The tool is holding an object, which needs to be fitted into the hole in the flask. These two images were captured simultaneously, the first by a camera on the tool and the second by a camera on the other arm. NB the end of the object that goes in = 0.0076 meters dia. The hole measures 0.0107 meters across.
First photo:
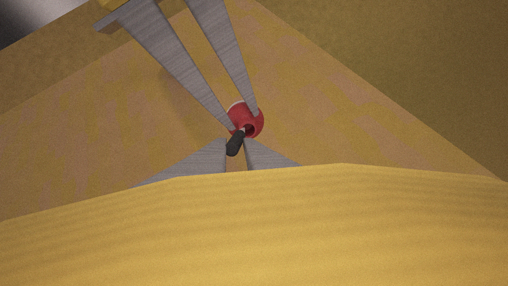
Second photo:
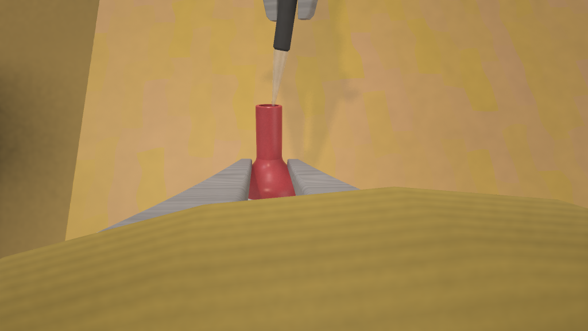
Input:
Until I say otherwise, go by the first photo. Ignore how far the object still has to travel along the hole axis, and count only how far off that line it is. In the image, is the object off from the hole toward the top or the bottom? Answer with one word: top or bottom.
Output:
top
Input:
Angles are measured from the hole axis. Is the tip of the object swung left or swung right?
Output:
It's swung right.
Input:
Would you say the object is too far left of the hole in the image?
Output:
Yes
